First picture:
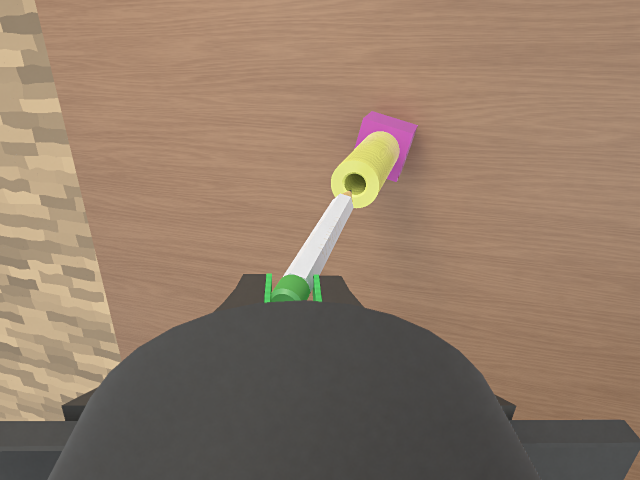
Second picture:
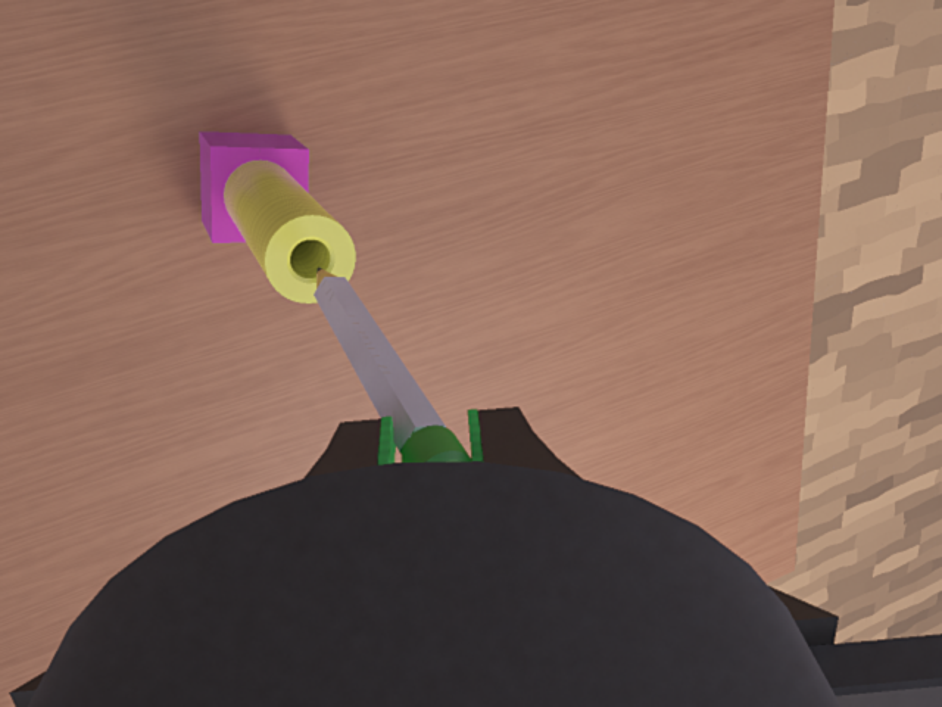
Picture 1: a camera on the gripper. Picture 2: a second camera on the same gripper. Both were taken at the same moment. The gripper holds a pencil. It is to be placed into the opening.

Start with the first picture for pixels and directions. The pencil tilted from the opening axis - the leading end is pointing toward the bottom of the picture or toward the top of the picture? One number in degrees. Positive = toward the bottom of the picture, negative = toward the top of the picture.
0
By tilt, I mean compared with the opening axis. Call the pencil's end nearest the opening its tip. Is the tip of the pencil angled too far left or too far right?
Too far left
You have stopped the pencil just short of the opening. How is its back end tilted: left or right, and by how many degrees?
Right, 3°
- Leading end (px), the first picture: x=350, y=190
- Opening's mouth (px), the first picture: x=354, y=184
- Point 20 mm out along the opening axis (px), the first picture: x=344, y=198
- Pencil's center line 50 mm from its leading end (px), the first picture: x=325, y=233
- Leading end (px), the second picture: x=318, y=269
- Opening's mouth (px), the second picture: x=311, y=260
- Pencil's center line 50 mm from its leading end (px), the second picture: x=368, y=350
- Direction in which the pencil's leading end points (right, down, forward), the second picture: [-0.35, -0.40, 0.85]
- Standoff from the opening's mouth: 8.4 mm
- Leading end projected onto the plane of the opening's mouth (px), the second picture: x=311, y=259
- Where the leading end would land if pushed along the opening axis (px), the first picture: x=354, y=185
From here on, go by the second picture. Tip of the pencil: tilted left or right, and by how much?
Right by 3°
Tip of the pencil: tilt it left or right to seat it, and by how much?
Left by 3°
